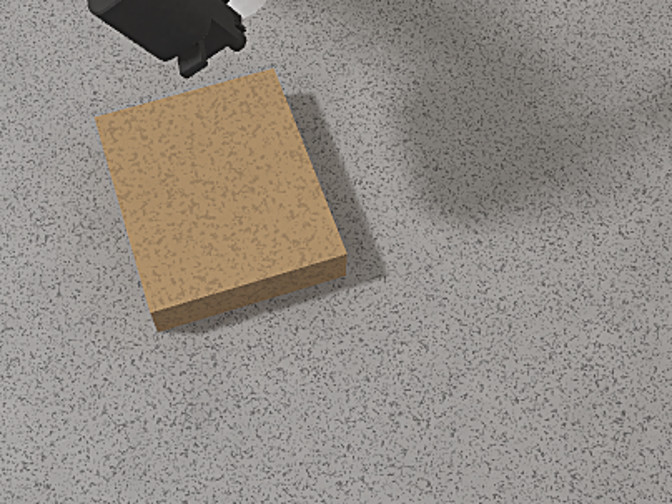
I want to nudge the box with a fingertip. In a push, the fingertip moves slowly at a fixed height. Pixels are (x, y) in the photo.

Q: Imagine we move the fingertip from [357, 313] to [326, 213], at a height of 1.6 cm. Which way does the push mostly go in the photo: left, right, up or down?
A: up

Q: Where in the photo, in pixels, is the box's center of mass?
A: [217, 195]

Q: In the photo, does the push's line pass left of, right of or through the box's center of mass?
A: Right of it

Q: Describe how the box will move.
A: It slides, and turns counterclockwise by about 25° (seen from above).
